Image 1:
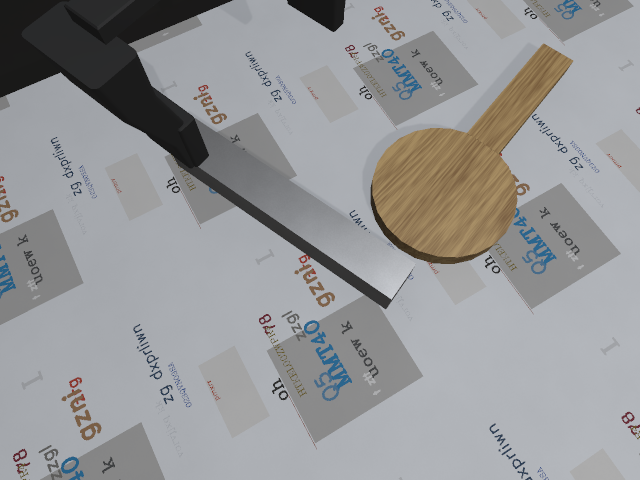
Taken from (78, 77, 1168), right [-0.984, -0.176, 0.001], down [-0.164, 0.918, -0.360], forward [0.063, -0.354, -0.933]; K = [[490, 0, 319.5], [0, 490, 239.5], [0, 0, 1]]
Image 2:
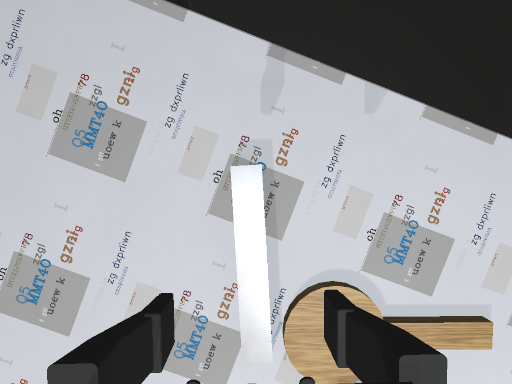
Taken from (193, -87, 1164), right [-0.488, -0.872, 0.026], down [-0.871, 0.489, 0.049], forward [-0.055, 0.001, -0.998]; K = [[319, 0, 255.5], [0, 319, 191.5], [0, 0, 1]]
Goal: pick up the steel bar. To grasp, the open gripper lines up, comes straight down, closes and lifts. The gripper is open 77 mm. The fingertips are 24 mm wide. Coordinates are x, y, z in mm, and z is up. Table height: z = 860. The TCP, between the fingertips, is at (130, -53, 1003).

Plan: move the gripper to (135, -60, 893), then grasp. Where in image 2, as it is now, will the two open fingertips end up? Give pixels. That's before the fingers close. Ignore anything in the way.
(207, 251) and (297, 249)

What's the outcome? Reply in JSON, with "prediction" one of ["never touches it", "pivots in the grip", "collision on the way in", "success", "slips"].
{"prediction": "never touches it"}

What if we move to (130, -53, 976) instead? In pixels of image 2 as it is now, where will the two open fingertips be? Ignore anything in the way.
(184, 298) and (313, 295)

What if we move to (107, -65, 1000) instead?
(218, 341) and (363, 337)

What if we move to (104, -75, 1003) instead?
(236, 340) and (383, 336)

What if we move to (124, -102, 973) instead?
(261, 263) and (386, 261)

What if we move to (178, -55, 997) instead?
(134, 231) and (281, 229)

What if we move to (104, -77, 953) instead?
(241, 299) and (354, 297)

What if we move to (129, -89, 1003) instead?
(236, 285) and (385, 282)

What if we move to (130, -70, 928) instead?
(217, 262) and (320, 260)
